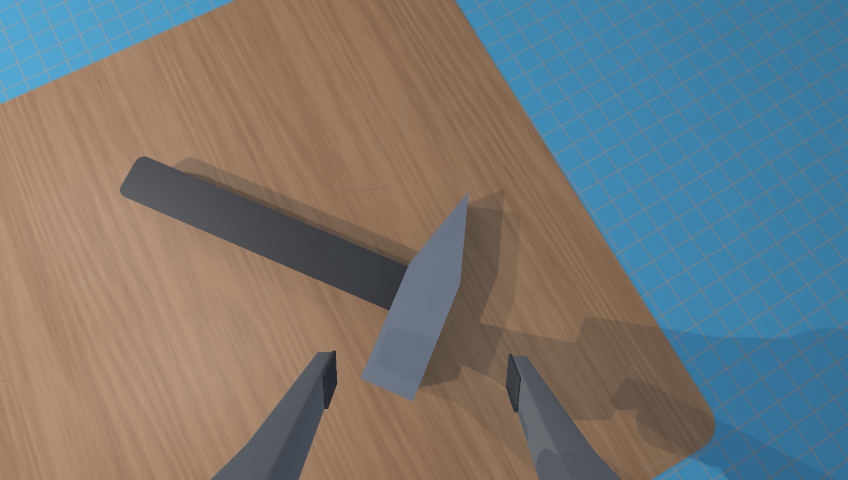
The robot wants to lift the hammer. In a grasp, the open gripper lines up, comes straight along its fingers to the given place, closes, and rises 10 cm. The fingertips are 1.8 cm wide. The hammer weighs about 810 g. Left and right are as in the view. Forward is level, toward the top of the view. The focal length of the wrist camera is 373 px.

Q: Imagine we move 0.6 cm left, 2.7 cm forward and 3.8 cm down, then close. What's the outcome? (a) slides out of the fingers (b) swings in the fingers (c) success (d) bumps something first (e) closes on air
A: b

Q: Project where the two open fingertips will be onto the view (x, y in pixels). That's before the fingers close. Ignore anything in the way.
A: (343, 308) and (481, 310)

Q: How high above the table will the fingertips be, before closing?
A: 2.3 cm
